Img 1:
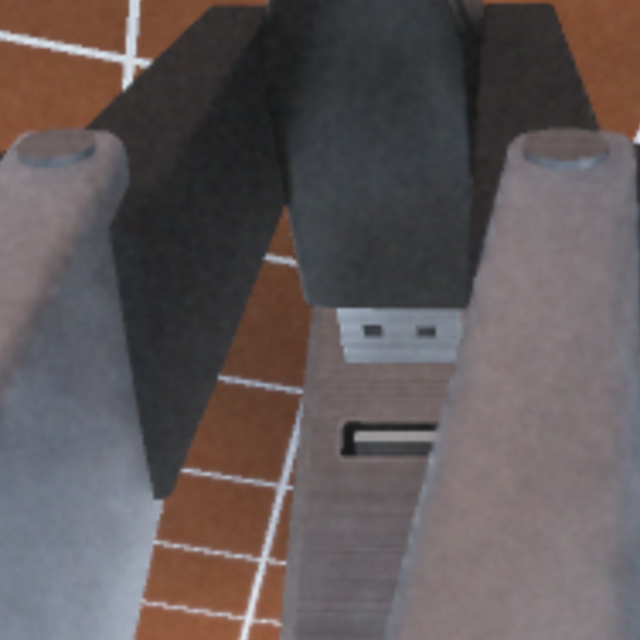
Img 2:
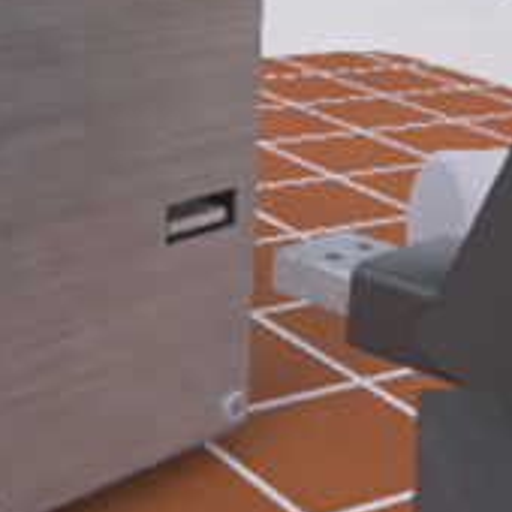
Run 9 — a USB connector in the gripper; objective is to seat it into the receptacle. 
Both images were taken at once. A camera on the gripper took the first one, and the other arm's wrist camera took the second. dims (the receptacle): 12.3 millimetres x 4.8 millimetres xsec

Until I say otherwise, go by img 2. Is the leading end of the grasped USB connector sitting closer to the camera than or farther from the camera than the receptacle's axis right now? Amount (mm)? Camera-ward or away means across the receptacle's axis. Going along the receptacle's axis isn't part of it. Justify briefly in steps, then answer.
Img 2: tip at [307, 258], receptacle at [201, 215]
Img 1: tip at [404, 346], receptacle at [394, 439]
Let g be the gap along the axis, d the offset away from img 2's camera, and s the offset downward in img 2
s ≈ 0.9 mm
In img 2 it looks 12.4 mm out along the axis: 0.75 g + 0.66 d = 12.4
In img 1 it looks 2.3 mm across the axis (right is positive): -0.84 d + 0.54 s = 2.3
Solving: g = 18.4 mm, d = -2.2 mm
Final answer: Closer, 2.2 mm
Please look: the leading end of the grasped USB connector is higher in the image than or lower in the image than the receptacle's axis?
Lower
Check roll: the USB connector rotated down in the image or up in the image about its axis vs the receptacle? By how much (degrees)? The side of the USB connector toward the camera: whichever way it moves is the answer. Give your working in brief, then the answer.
Across its tip, its midline runs from [305, 278] to [308, 238]
Matched to the receptacle, that would run from [305, 278] to [308, 239]
So it's rolled about 1° up in the image
Final answer: Up, 1 degree
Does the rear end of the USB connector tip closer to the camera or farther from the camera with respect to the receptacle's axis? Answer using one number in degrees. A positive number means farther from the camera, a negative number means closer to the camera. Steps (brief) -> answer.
Tip at [307, 258]
10 mm back along its center line: [379, 282]
If it were straight, that would be at [379, 282]
The difference has a component of 0.0 px farther from the camera
At about 5.1 px/mm, that's 0.0 / 5.1 = 0.0 mm
Its rear end leans asin(0.0 / 10) = 0° that way
Final answer: 0
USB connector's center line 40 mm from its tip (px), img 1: [374, 50]
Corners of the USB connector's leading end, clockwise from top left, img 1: [348, 328], [462, 329], [461, 365], [345, 363]
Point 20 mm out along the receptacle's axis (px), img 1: [381, 337]
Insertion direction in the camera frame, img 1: [0.00, 0.72, 0.69]
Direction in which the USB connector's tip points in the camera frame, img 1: [0.00, 0.72, 0.69]
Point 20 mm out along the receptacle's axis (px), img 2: [331, 258]
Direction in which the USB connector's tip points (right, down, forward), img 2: [-0.77, -0.36, 0.54]
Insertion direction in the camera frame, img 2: [-0.77, -0.36, 0.54]
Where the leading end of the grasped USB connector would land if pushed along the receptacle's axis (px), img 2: [188, 219]
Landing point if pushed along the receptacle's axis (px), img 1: [414, 439]
